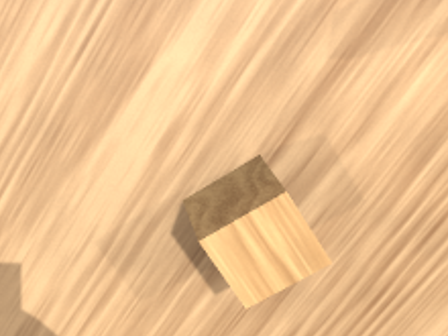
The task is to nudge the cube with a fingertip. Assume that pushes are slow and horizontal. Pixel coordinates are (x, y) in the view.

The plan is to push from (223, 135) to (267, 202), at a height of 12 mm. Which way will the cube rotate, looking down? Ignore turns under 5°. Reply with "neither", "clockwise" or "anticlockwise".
clockwise
